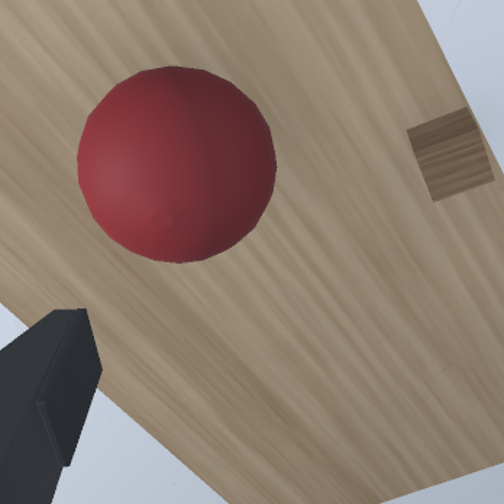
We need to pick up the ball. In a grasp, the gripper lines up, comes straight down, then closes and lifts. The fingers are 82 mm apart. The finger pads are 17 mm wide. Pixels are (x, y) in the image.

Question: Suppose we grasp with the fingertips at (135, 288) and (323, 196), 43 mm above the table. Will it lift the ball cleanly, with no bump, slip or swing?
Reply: No
